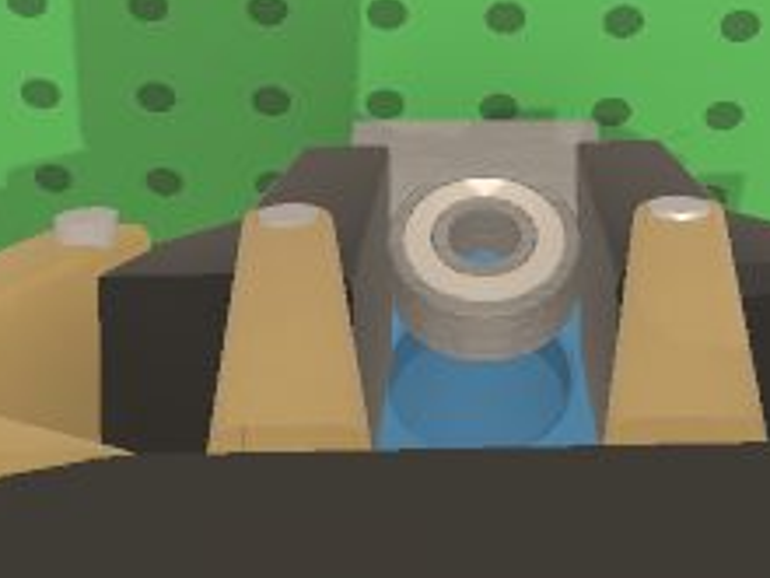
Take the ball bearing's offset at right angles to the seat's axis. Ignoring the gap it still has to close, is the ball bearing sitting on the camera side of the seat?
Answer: Yes
